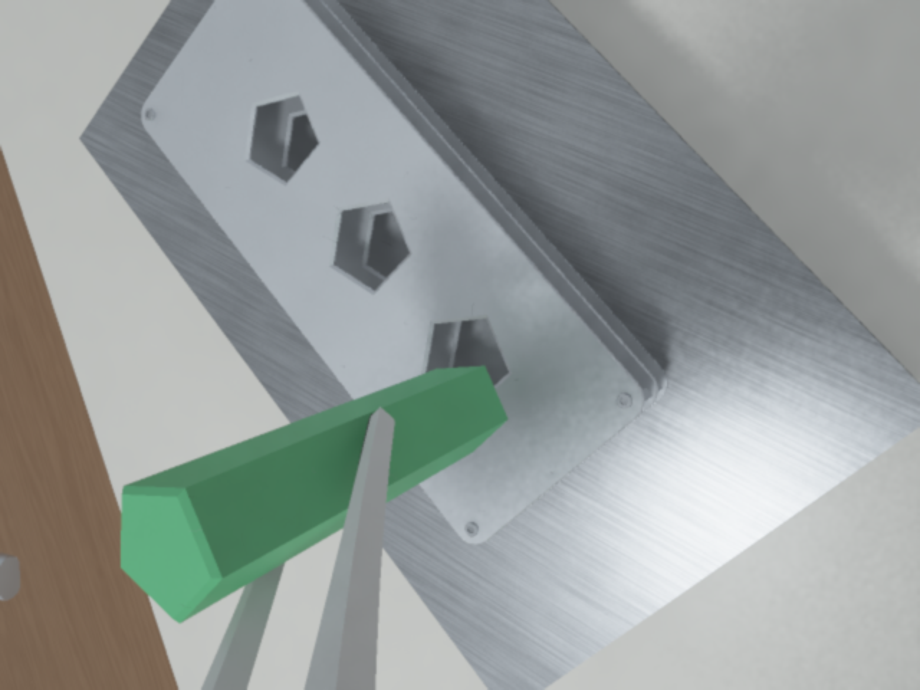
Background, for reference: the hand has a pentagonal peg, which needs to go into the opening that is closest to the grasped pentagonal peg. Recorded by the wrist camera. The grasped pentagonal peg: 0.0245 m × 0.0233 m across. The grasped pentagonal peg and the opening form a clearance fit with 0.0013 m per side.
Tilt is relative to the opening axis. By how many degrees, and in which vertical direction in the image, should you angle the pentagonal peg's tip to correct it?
3° down
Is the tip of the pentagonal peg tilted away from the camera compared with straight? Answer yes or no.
no
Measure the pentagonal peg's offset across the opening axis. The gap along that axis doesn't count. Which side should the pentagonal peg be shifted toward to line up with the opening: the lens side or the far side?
the far side
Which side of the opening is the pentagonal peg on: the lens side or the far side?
the lens side
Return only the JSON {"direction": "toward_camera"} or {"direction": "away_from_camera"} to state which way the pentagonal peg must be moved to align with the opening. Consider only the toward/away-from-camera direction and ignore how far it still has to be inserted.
{"direction": "away_from_camera"}
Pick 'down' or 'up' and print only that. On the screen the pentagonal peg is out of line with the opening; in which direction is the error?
down
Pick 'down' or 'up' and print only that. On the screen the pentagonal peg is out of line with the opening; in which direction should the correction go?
up
